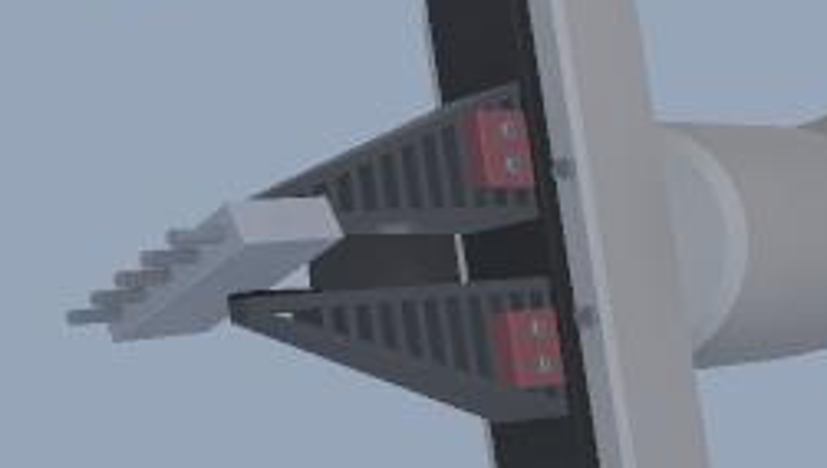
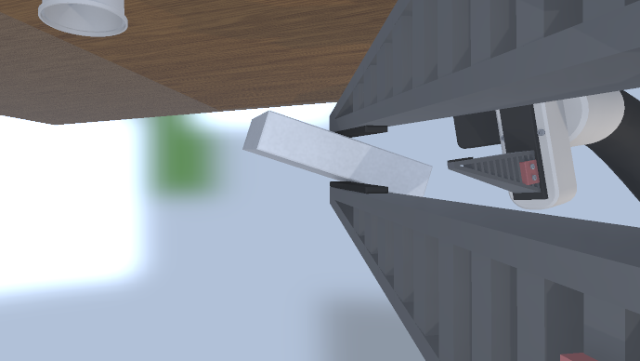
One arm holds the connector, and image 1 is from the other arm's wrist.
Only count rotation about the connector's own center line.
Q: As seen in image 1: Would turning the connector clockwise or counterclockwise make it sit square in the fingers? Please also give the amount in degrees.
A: Clockwise, 18 degrees
